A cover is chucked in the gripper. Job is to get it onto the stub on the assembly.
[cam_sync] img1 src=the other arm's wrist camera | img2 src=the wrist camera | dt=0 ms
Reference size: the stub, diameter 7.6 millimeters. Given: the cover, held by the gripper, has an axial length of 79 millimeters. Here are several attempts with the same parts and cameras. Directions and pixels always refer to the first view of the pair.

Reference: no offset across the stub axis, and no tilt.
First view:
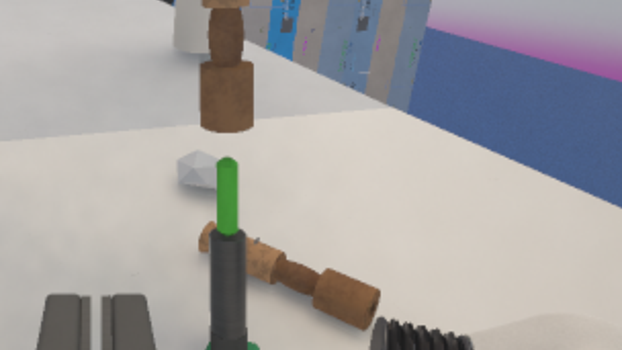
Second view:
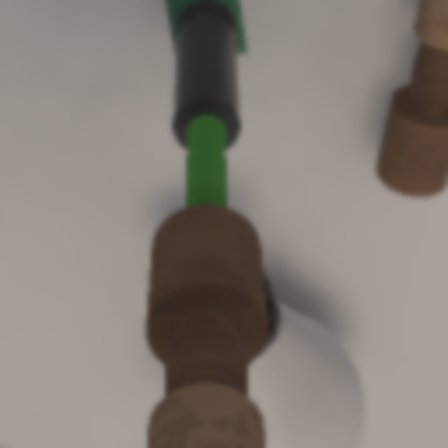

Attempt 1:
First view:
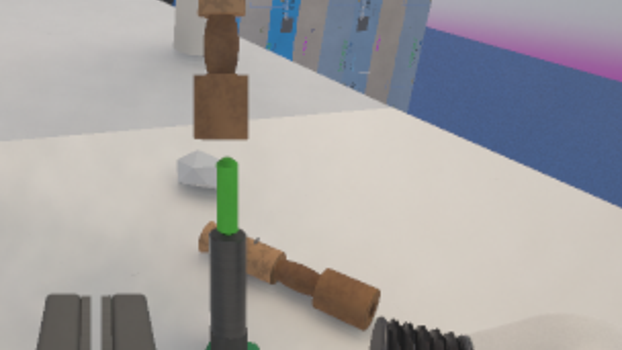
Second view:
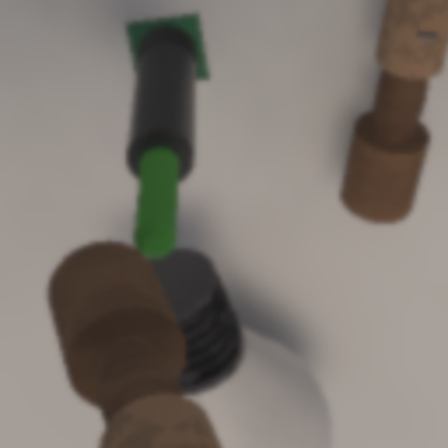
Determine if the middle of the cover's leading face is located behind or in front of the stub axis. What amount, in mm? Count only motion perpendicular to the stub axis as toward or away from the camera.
in front, 8.2 mm
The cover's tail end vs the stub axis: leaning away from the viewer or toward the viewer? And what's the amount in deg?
away, 16°
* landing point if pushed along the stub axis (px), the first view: (221, 167)

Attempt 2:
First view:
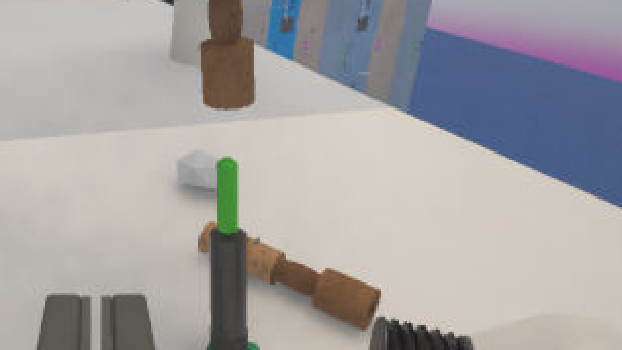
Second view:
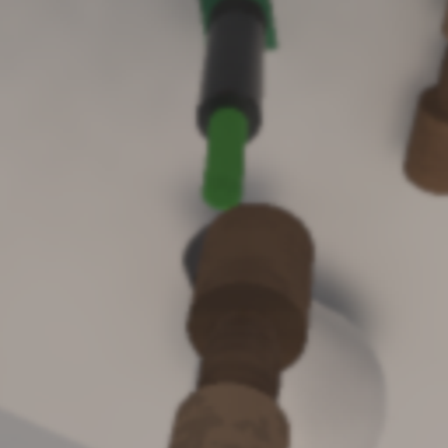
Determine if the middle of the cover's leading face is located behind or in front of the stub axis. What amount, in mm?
behind, 7.6 mm
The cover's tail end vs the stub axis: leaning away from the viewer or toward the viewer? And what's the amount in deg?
toward, 4°
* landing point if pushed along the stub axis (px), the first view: (228, 151)
